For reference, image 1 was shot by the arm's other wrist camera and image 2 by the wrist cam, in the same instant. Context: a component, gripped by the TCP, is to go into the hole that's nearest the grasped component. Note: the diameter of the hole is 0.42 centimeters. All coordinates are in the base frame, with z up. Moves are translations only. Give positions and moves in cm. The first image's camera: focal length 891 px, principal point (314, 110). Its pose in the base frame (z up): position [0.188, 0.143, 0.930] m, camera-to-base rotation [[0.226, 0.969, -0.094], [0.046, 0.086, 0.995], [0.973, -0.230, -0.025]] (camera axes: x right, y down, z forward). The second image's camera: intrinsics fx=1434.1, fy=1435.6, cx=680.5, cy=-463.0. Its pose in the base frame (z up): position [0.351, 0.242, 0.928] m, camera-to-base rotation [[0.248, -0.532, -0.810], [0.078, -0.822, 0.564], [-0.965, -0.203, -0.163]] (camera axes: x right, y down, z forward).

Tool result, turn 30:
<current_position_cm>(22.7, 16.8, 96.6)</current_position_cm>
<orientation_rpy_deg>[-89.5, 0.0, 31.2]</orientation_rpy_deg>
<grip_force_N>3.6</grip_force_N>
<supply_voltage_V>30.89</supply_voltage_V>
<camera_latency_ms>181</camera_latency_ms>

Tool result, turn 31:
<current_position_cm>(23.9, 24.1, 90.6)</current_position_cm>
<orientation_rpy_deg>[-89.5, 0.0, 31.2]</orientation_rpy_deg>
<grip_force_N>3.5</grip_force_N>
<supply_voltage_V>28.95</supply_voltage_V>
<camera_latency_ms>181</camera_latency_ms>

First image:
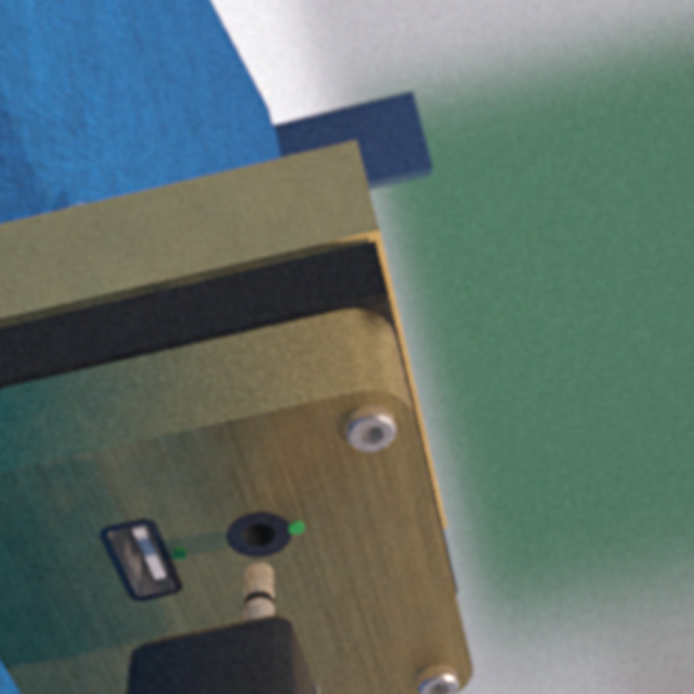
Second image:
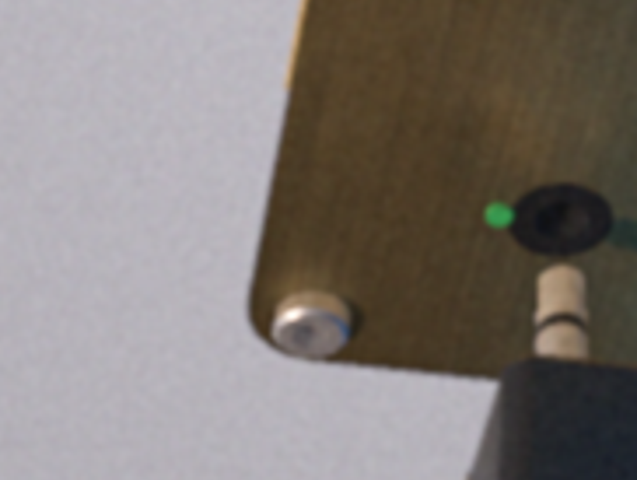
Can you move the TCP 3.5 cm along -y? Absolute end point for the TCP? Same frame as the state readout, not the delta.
(23.9, 20.6, 90.6)
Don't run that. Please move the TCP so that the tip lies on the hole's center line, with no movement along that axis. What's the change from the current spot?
(0.0, 0.0, 0.0)
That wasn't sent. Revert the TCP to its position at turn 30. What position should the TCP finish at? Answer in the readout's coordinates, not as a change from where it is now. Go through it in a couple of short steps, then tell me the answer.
Now at (23.9, 24.1, 90.6)
Move by (-1.2, -7.3, 6.0)
x: 23.9 - 1.2 = 22.7
y: 24.1 - 7.3 = 16.8
z: 90.6 + 6.0 = 96.6
Final answer: (22.7, 16.8, 96.6)
